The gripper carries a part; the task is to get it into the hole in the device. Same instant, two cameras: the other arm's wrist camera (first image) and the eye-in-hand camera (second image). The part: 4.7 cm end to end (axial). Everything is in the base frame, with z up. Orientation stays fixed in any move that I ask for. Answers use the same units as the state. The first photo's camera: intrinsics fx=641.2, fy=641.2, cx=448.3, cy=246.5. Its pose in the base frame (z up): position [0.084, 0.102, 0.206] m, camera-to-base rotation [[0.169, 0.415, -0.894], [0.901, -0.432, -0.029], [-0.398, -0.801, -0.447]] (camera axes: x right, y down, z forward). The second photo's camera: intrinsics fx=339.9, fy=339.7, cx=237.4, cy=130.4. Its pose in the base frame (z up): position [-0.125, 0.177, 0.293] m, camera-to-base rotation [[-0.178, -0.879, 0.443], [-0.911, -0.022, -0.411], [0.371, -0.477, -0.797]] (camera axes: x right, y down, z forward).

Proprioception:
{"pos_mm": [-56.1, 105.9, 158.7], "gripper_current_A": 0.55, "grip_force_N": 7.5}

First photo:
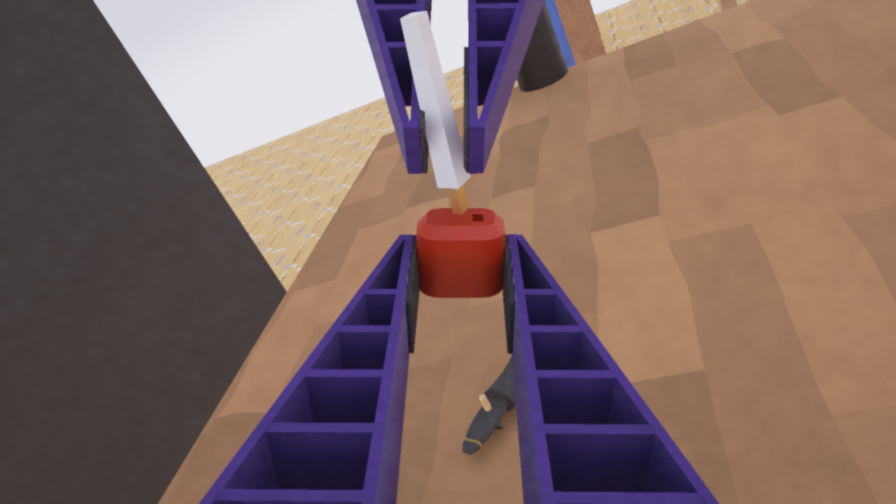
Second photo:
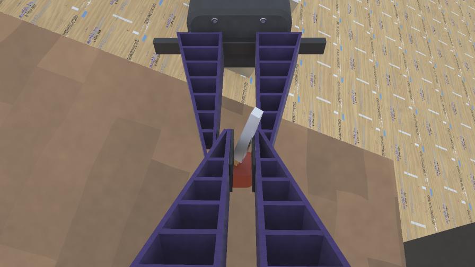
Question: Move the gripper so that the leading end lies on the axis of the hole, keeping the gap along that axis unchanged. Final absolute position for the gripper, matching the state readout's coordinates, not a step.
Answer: [-53.8, 109.3, 157.1]
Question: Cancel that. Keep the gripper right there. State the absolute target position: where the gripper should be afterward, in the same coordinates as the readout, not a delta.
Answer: [-56.1, 105.9, 158.7]
